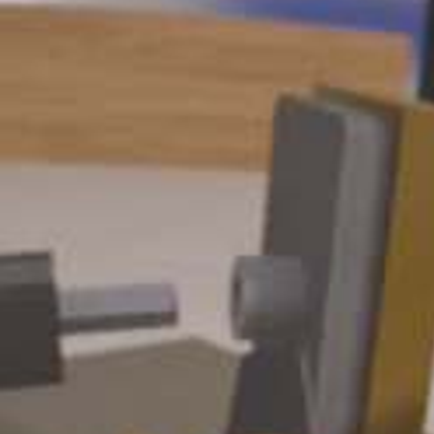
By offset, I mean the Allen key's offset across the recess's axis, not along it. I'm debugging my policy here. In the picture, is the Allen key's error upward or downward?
Downward

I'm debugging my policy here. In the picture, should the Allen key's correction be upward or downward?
Upward

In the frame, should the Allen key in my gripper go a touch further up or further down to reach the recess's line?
up

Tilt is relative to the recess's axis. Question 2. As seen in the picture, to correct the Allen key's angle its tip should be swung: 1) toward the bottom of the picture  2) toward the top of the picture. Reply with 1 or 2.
1

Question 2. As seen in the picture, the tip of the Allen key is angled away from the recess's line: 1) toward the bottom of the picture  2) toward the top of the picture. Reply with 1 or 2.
2

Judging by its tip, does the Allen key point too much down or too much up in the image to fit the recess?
up
